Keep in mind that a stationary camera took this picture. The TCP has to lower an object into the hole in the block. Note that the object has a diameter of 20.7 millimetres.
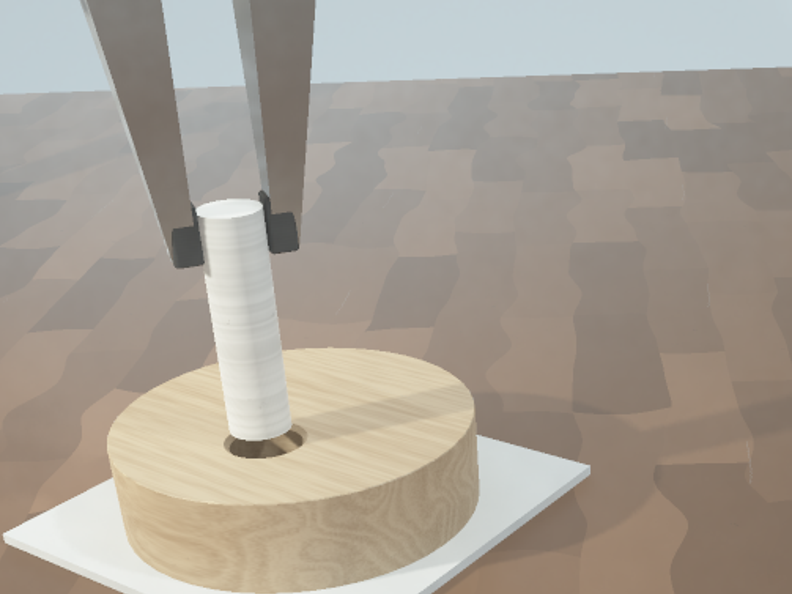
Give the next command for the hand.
It's lined up and straight, so push it straight in.
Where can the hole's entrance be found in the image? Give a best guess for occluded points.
(265, 439)
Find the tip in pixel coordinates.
(260, 426)
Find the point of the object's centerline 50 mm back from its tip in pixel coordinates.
(239, 282)
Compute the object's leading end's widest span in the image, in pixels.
62 px
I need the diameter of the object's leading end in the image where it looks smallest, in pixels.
26 px
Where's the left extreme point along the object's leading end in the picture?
(229, 430)
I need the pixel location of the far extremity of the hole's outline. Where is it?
(263, 424)
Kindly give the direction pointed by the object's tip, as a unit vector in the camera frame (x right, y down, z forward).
[0.04, 0.85, 0.52]
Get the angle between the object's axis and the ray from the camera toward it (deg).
66°
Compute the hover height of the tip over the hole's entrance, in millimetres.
4 mm
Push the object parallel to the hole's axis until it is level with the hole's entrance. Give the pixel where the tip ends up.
(262, 438)
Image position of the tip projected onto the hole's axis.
(264, 427)
